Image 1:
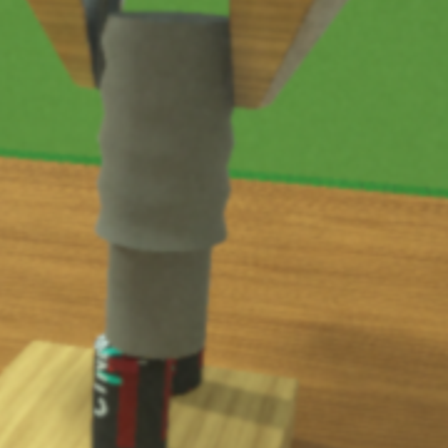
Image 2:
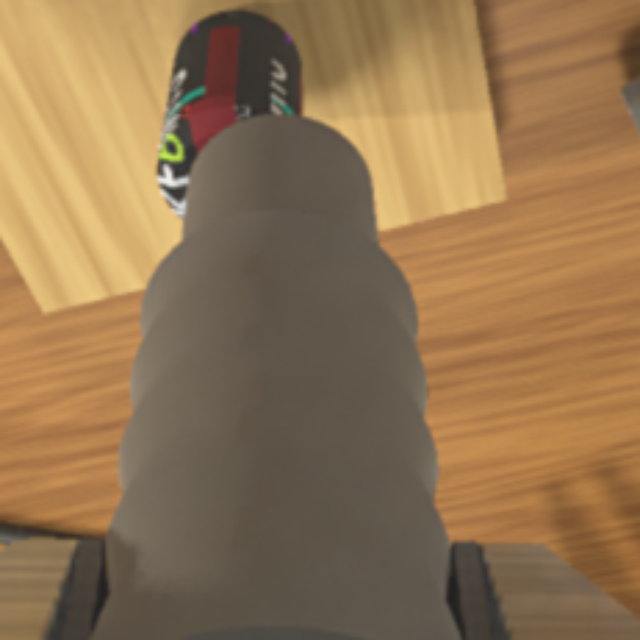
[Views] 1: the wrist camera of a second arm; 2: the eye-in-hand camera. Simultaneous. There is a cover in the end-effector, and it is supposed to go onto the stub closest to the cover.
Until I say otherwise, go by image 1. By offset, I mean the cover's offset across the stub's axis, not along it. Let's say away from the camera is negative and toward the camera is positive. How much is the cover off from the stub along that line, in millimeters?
+3.7 mm

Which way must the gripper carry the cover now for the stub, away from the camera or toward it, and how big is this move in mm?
Away from the camera, 3.7 mm.

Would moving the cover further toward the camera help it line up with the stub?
No

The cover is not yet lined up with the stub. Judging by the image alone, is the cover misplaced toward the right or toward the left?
Toward the right

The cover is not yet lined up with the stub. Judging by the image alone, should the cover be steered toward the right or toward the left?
Toward the left

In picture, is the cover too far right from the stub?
Yes
